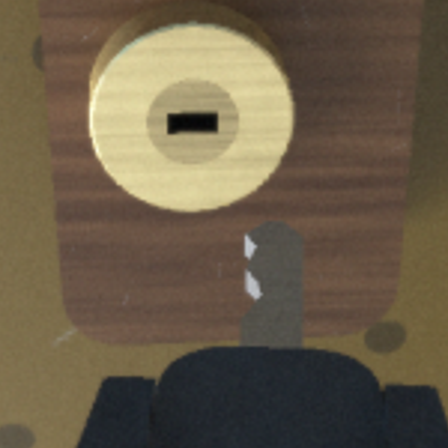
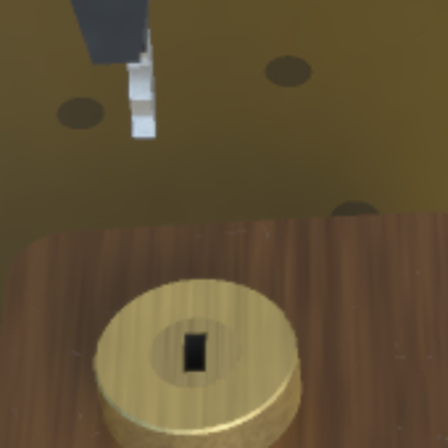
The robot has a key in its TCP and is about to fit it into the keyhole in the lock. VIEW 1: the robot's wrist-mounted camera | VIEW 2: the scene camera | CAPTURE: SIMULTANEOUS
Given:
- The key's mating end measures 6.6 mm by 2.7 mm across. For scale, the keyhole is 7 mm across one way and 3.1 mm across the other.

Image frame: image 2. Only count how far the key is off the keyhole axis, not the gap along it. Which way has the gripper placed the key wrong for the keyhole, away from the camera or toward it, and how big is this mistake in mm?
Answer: Away from the camera, 7.7 mm.
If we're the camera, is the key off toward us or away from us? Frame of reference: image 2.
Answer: away from us
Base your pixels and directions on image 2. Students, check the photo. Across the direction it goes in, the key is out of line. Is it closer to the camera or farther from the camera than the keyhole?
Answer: Farther
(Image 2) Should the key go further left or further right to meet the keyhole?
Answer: right
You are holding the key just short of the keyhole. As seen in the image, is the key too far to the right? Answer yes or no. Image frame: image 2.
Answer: No
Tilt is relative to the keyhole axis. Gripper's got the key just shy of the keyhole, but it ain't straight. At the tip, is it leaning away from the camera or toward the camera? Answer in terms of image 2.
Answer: Away
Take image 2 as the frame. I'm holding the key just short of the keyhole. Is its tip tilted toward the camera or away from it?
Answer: Away from the camera.
